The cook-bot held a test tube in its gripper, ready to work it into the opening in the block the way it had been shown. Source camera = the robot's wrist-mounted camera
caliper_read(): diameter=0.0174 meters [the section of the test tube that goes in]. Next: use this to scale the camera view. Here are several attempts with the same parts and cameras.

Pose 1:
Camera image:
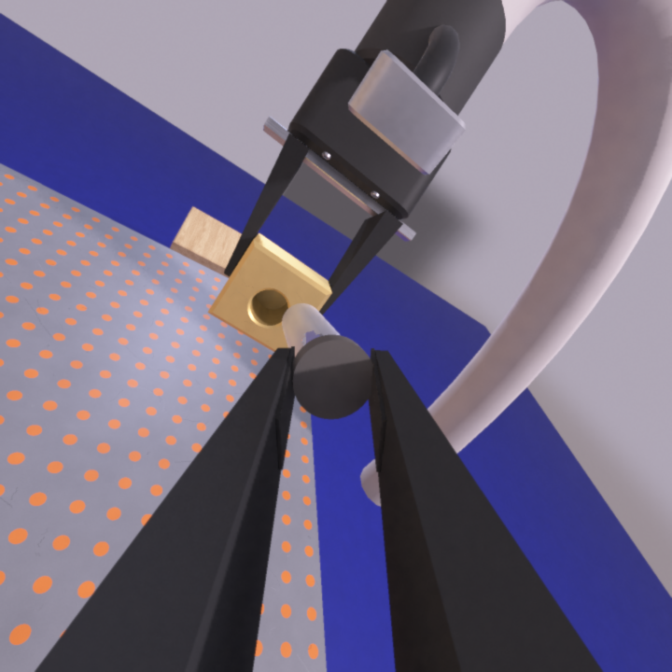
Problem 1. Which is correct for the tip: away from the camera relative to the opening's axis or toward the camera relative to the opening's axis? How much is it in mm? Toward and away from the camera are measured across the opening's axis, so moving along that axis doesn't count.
toward, 8.7 mm

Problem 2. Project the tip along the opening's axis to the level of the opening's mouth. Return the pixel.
[300, 296]

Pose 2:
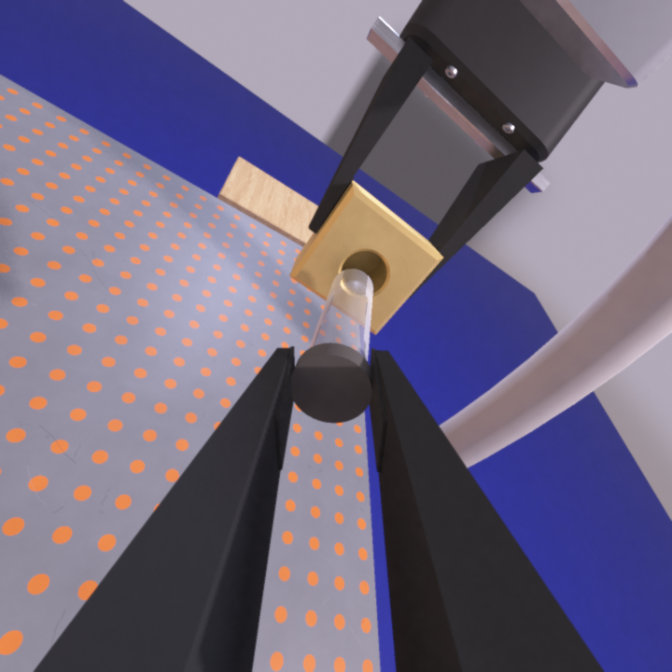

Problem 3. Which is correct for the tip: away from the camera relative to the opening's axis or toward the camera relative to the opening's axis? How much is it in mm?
away, 2.0 mm

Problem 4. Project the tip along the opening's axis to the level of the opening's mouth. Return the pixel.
[352, 280]

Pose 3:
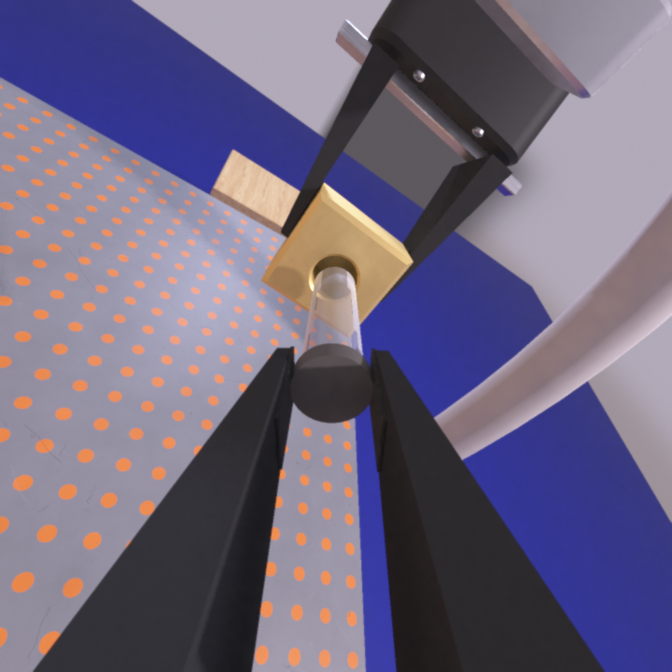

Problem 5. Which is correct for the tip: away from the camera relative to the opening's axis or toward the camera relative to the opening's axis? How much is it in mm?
0.0 mm

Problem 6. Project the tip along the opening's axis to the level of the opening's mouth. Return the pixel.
[334, 279]

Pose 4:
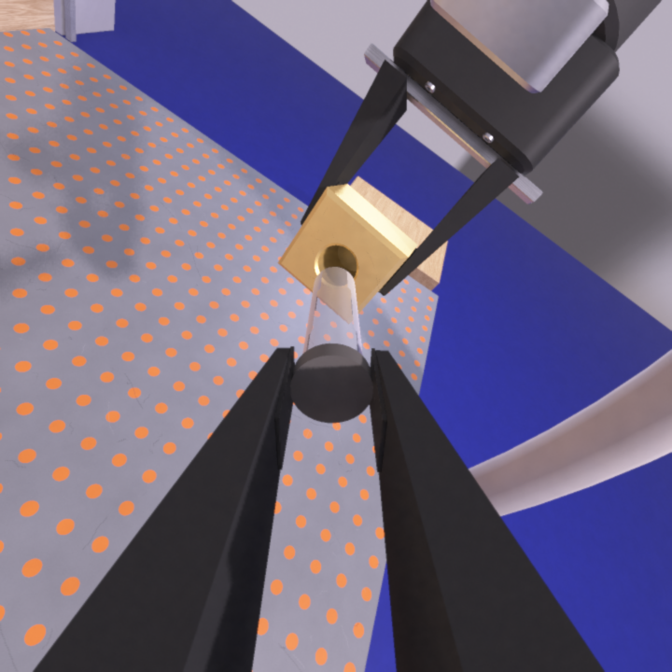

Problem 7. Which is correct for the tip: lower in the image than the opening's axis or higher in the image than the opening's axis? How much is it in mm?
lower, 1.0 mm

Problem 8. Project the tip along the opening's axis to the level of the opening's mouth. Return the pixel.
[353, 270]

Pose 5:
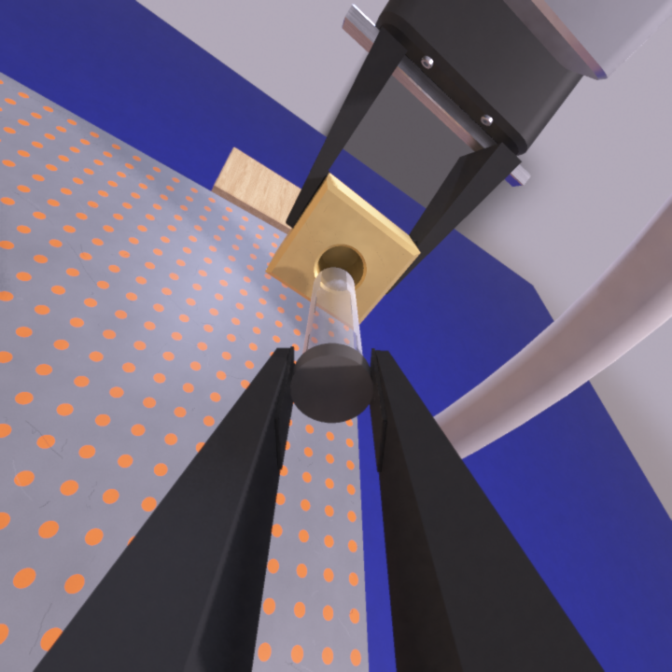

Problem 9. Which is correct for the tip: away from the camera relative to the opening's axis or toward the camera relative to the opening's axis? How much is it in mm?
away, 4.6 mm

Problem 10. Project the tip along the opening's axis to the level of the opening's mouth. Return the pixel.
[334, 280]

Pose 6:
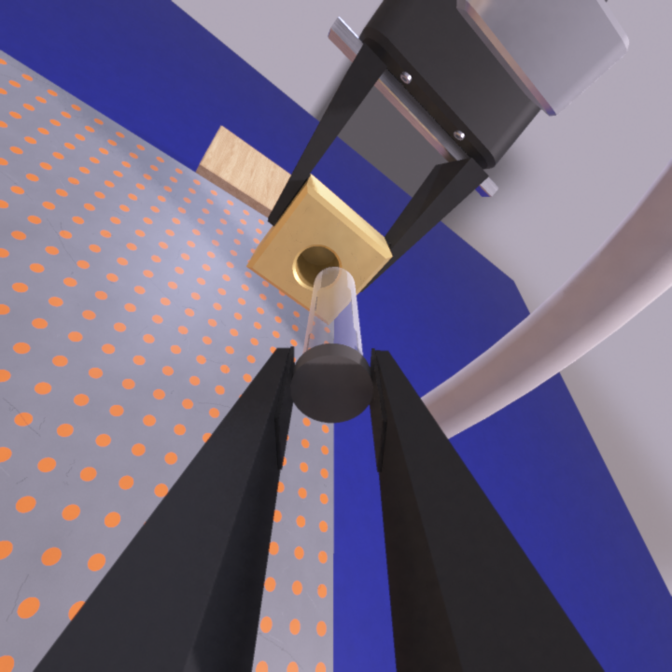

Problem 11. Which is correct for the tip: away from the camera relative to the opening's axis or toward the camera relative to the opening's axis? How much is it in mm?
away, 0.4 mm

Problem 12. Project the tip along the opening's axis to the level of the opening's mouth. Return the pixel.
[334, 270]

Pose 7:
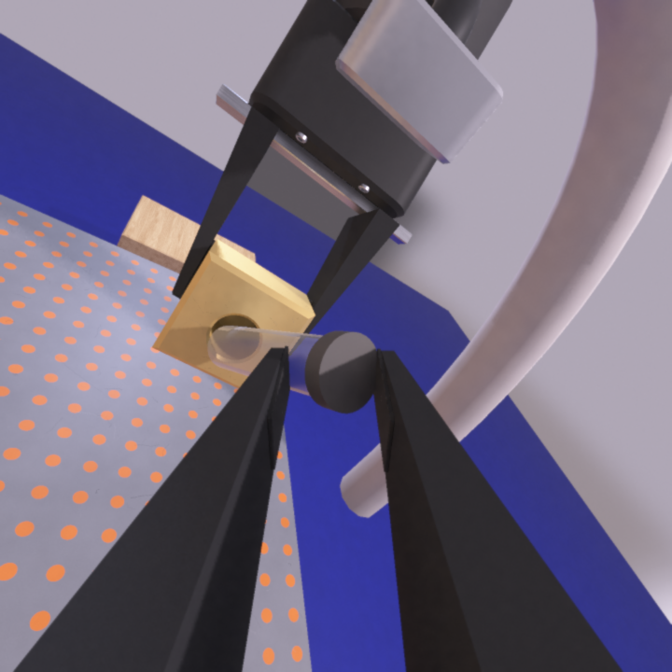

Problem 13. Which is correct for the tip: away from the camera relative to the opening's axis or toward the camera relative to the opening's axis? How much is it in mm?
away, 1.2 mm

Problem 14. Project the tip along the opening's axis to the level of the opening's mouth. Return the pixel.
[228, 340]

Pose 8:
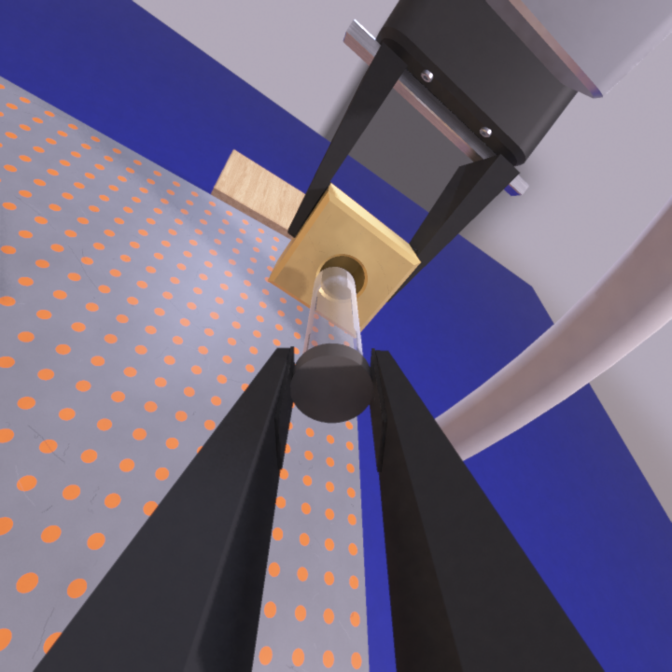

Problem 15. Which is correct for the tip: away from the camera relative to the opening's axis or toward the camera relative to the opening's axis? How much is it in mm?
0.0 mm

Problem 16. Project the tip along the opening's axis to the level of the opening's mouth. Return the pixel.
[334, 279]
